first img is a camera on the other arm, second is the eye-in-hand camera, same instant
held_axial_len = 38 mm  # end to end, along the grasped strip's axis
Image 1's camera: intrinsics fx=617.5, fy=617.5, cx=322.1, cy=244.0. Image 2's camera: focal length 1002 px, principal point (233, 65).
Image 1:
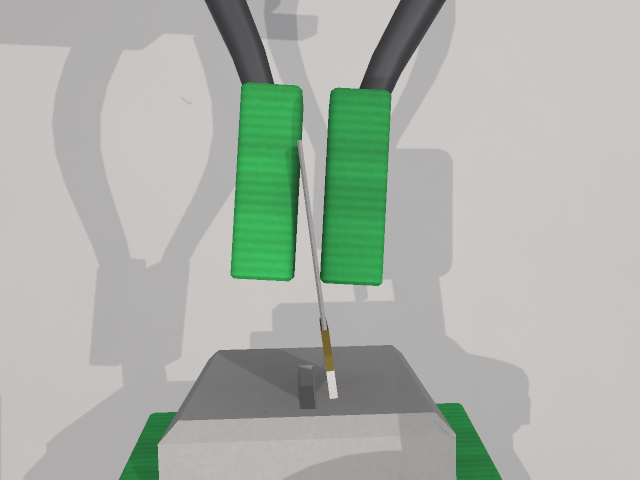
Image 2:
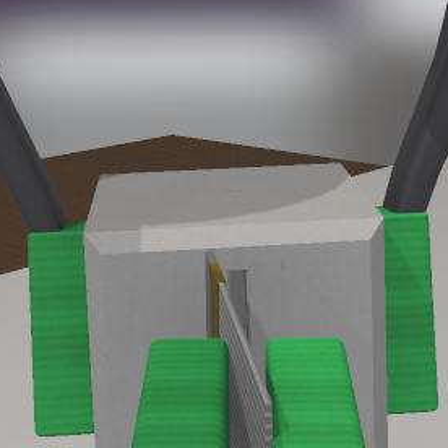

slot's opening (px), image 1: (306, 384)
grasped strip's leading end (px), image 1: (331, 383)
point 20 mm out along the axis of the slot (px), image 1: (303, 269)
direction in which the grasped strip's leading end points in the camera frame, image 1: [0.13, 0.99, -0.04]
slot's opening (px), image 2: (240, 357)
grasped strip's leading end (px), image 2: (210, 330)
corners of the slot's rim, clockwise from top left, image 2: (229, 272), (246, 271), (252, 440), (235, 441)
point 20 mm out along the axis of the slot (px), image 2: (253, 424)
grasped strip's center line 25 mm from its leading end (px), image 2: (244, 433)
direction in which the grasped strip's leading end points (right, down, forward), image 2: [-0.18, -0.22, 0.96]
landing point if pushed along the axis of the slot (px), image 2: (210, 327)
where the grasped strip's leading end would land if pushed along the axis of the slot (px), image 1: (331, 392)

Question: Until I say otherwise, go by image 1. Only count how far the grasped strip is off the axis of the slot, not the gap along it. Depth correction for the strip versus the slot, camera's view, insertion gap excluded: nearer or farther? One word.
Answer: farther

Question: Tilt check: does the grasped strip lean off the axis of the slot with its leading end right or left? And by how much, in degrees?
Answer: right, 6 deg

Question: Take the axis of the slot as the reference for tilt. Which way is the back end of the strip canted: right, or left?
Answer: It's canted left.

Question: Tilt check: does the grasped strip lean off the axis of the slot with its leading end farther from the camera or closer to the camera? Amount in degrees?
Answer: closer, 6 deg

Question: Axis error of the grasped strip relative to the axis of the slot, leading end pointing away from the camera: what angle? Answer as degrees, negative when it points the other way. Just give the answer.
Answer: -6

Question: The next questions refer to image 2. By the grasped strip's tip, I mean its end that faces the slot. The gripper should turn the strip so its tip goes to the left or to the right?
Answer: So the tip goes to the right.
